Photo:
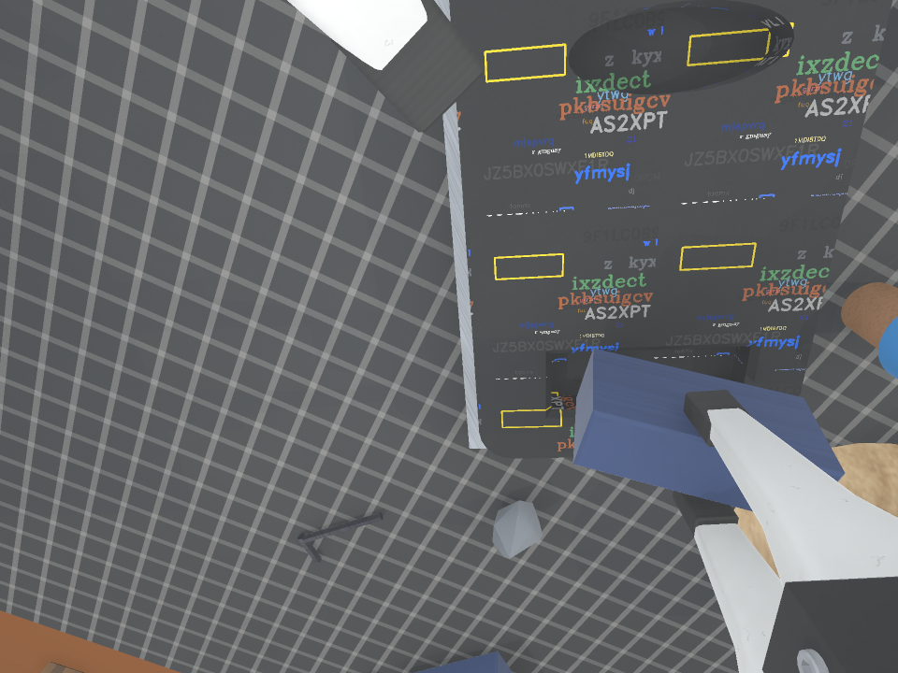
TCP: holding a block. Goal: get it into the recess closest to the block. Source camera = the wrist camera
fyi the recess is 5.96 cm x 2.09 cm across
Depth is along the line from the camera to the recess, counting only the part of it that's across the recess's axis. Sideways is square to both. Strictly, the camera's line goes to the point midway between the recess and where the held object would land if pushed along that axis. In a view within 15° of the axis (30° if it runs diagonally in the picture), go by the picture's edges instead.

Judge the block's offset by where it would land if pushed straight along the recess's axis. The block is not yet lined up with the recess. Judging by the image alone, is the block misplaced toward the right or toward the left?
Toward the right
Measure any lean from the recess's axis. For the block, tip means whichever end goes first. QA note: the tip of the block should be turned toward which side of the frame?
Left
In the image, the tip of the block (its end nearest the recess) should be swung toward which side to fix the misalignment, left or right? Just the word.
left
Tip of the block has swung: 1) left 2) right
2
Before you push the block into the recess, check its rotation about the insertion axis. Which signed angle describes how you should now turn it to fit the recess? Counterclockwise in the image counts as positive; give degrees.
+13.1°
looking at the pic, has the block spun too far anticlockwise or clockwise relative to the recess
clockwise
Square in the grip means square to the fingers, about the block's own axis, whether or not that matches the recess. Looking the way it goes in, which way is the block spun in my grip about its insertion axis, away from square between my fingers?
Clockwise
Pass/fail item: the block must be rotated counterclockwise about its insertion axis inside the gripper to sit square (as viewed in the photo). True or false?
True
